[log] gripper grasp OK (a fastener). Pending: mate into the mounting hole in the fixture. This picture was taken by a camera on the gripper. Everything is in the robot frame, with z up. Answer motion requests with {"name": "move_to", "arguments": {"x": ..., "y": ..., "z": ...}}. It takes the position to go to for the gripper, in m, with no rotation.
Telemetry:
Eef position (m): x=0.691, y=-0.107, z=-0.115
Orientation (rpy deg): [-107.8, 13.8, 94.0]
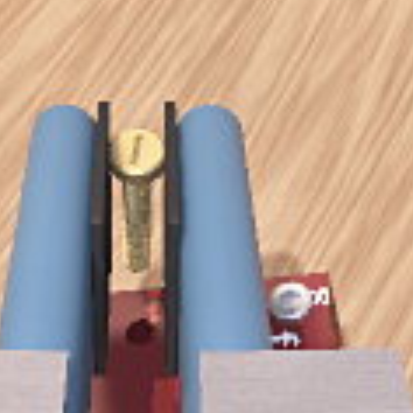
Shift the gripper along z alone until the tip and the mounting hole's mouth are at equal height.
{"name": "move_to", "arguments": {"x": 0.691, "y": -0.107, "z": -0.119}}

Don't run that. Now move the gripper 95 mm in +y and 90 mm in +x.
{"name": "move_to", "arguments": {"x": 0.781, "y": -0.012, "z": -0.115}}
